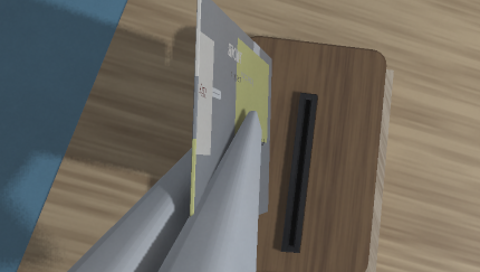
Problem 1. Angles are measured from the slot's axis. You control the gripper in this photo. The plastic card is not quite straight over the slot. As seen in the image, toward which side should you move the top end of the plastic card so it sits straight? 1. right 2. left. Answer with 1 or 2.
1

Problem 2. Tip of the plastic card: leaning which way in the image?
Right

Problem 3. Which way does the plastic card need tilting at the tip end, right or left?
Left

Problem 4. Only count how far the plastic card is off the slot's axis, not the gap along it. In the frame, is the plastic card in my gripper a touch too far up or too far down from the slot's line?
up

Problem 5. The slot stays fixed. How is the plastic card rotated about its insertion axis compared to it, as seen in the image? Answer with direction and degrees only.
counterclockwise 5 degrees

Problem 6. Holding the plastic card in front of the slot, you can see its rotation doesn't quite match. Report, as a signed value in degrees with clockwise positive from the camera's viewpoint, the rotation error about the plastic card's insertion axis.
-5 degrees

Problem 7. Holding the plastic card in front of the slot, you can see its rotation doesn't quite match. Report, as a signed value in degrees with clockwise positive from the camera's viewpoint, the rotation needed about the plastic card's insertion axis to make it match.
+5 degrees

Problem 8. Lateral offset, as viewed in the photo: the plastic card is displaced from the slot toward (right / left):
Left

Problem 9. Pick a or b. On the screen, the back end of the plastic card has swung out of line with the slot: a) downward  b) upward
a

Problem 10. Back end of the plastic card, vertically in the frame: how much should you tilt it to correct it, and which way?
8°, up
